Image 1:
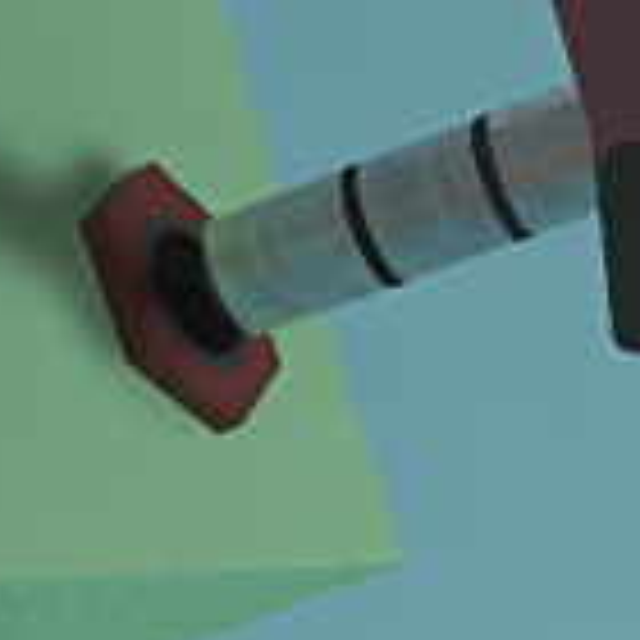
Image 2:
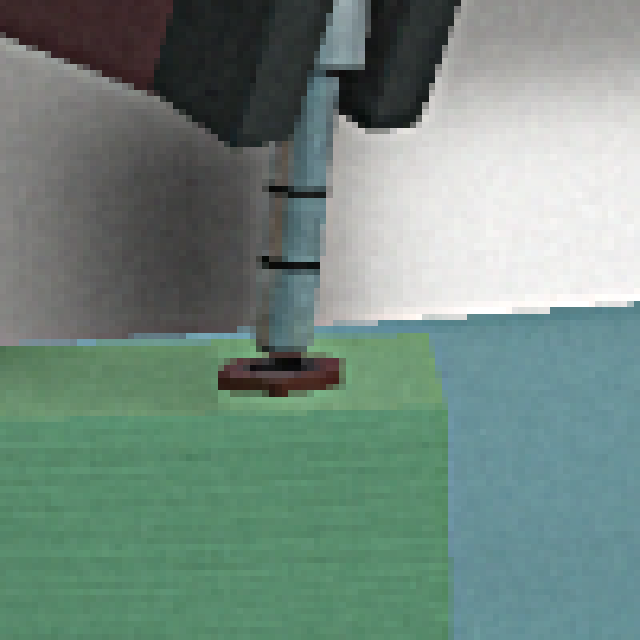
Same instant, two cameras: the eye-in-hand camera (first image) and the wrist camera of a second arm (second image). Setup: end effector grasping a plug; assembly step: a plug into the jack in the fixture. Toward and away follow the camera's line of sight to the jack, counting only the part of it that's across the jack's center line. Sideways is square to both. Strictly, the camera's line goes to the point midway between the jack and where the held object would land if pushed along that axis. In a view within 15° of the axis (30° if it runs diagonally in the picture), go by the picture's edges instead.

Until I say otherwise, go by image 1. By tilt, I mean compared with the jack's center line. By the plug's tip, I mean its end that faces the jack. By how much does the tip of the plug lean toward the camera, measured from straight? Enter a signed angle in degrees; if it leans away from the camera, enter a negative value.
7°
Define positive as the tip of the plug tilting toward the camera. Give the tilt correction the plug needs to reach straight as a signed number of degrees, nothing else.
-7
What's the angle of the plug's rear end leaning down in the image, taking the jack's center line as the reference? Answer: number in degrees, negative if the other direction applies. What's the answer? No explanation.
3
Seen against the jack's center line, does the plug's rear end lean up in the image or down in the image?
down
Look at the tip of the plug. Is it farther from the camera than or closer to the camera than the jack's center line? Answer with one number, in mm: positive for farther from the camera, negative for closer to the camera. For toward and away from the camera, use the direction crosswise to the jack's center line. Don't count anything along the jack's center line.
0.0
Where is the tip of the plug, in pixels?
[221, 283]
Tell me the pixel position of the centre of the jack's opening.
[197, 293]
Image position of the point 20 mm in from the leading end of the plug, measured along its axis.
[558, 158]
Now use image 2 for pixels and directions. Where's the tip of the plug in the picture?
[280, 351]
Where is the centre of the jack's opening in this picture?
[281, 366]
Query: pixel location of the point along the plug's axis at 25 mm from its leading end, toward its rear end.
[305, 111]
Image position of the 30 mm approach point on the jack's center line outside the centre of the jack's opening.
[269, 76]
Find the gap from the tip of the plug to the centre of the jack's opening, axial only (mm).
1.6 mm
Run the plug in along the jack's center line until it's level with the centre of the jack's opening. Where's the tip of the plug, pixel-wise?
[281, 366]
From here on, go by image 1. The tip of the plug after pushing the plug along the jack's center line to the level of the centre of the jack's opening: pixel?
[197, 293]
